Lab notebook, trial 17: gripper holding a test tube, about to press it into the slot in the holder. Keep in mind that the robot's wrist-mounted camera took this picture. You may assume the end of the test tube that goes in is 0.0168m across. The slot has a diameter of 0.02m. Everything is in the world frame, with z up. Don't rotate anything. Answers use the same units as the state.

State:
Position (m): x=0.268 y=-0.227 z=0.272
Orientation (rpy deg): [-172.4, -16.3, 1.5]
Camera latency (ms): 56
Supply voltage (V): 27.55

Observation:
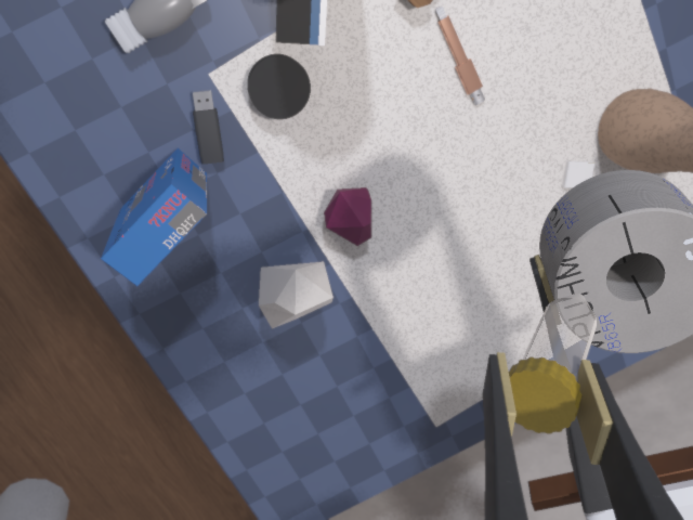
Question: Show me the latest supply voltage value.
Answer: 27.55 V

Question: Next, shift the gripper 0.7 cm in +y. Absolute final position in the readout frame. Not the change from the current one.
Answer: x=0.268 y=-0.220 z=0.272
